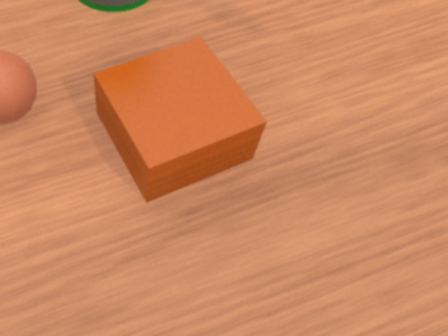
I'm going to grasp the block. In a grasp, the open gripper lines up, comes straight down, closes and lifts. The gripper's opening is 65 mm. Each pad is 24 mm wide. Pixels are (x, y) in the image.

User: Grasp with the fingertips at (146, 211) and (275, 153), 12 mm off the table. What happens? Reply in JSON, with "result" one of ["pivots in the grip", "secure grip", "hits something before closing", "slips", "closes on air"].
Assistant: {"result": "secure grip"}
